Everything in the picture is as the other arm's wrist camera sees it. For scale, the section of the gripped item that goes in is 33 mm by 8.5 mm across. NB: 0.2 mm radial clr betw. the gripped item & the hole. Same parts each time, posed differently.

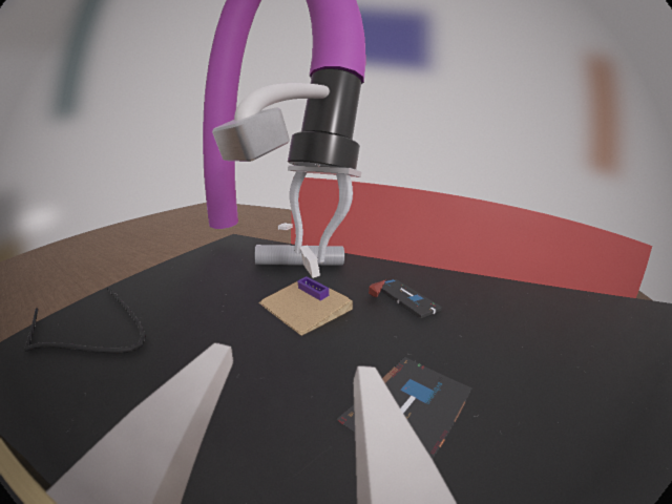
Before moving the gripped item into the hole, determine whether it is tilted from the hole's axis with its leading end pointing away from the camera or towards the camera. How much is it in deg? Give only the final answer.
Away, 3 degrees

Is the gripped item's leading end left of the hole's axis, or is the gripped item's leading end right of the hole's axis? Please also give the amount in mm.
Right, 0.1 mm

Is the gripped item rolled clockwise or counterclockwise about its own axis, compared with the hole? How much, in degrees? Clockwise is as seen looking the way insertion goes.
Clockwise, 23 degrees

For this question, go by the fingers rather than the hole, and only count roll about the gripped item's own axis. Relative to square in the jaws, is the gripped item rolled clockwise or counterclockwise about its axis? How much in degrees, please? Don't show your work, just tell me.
Clockwise, 23 degrees
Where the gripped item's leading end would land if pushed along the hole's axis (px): (312, 284)

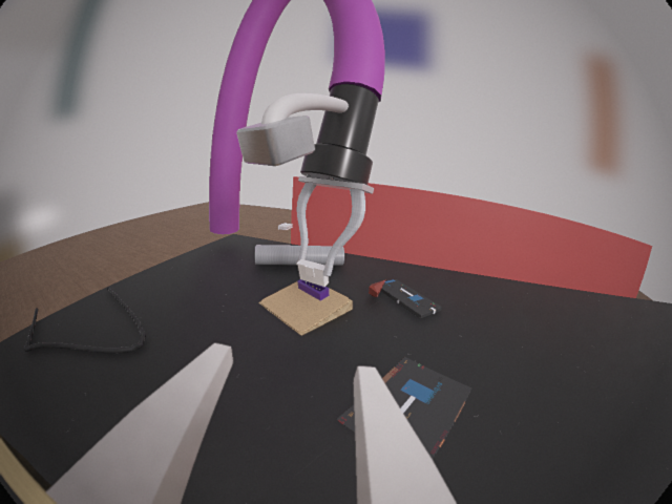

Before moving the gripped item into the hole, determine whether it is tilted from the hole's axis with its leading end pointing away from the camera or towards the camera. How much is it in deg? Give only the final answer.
Away, 4 degrees

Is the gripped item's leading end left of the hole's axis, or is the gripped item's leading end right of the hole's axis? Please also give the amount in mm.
Right, 2.1 mm

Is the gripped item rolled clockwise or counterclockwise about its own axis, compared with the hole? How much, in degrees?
Counterclockwise, 13 degrees

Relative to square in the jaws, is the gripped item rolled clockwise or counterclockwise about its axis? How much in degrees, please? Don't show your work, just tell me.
Counterclockwise, 13 degrees
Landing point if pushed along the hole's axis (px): (314, 287)

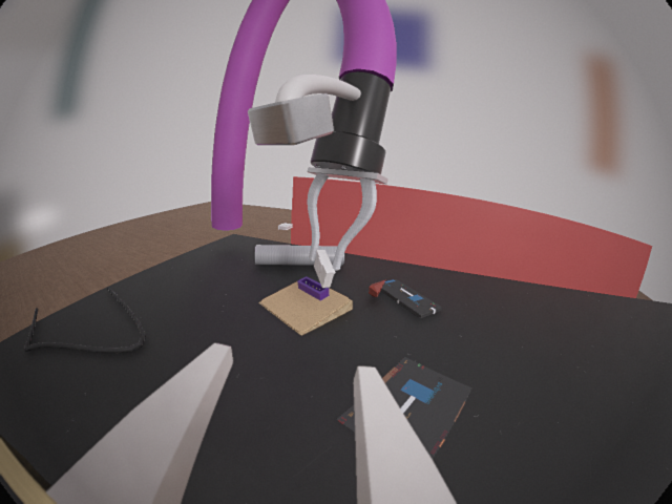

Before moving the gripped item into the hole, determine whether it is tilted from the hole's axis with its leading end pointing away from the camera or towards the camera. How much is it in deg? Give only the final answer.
Away, 14 degrees

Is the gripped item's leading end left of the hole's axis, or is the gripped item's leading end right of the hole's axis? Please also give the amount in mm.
Right, 10.6 mm

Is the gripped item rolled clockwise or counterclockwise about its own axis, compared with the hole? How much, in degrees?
Clockwise, 26 degrees

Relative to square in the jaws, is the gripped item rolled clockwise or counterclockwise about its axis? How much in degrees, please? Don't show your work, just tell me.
Clockwise, 26 degrees
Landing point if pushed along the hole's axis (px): (322, 291)

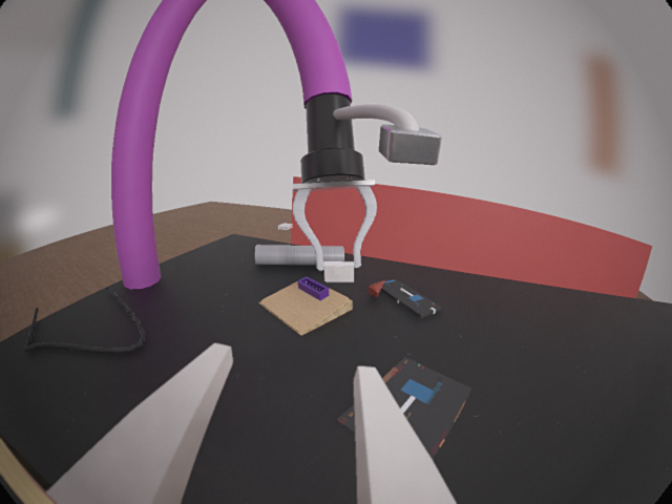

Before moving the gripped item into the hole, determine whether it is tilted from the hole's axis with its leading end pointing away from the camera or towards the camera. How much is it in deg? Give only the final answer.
0 degrees

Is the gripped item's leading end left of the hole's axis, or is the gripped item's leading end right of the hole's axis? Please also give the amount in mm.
Right, 31.0 mm

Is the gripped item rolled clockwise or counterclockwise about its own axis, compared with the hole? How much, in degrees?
Counterclockwise, 38 degrees

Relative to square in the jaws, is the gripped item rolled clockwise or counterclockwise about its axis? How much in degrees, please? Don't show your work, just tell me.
Clockwise, 10 degrees
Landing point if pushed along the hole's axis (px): (339, 281)
